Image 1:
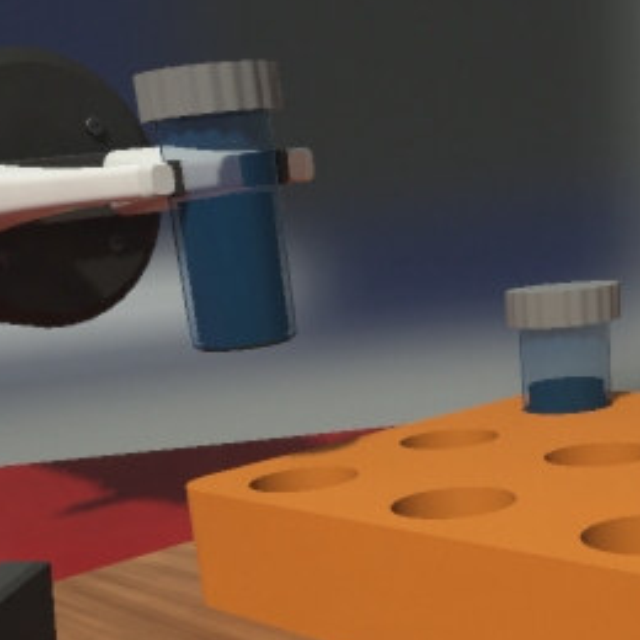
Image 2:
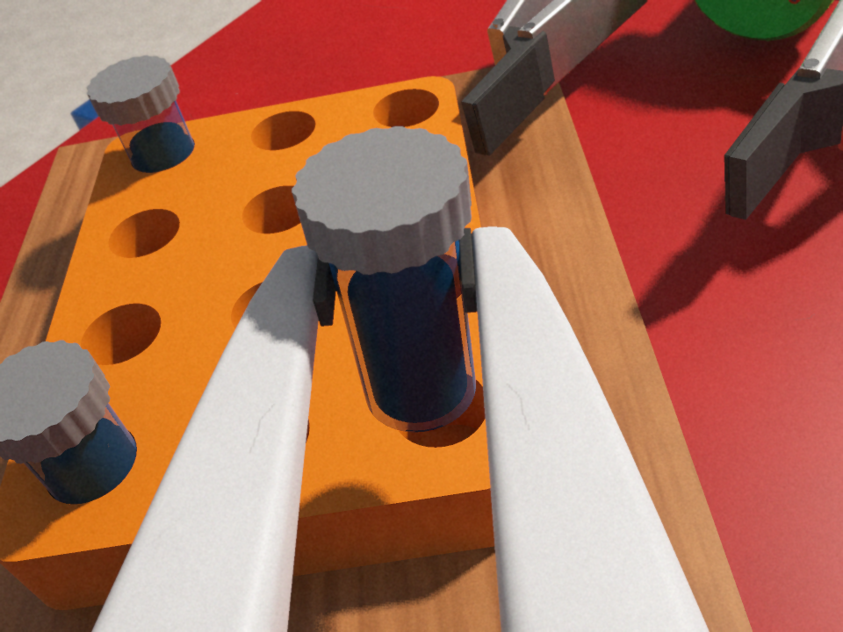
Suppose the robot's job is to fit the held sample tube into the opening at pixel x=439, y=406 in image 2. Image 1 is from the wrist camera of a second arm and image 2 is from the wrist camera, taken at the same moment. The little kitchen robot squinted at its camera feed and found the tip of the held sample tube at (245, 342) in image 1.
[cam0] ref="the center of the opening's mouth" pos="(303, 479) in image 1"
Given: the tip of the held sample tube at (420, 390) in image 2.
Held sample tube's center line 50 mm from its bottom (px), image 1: (212, 112)
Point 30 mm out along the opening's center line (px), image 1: (288, 346)
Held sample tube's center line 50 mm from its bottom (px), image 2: (386, 214)
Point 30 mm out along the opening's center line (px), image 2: (421, 331)
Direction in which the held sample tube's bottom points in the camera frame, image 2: [0.12, 0.70, 0.70]
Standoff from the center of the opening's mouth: 30 mm
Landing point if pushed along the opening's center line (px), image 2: (440, 465)
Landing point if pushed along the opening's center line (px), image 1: (261, 470)
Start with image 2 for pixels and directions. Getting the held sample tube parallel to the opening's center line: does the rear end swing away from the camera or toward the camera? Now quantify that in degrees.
Toward, 1.5°
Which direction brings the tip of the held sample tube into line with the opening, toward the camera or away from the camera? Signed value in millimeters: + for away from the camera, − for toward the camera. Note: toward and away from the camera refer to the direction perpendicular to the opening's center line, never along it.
18
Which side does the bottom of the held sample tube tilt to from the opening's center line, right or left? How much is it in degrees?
Left, 2.4°
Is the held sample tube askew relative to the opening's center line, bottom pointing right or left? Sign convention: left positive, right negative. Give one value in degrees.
2.4
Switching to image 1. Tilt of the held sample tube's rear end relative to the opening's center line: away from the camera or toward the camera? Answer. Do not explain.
Toward
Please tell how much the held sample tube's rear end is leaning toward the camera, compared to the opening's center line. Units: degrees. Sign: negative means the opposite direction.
2.7
